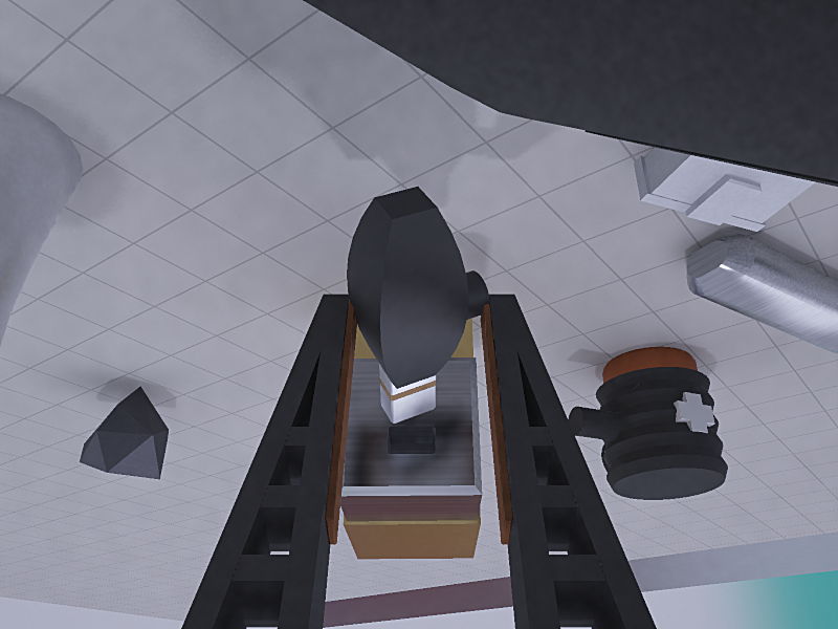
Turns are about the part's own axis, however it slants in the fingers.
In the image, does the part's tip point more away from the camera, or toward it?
Away

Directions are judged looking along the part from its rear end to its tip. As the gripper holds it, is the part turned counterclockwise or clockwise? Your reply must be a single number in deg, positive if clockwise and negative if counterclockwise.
-26

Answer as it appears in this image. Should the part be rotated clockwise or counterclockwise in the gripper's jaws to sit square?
Clockwise

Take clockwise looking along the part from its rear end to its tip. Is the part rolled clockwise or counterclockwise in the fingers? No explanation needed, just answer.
Counterclockwise
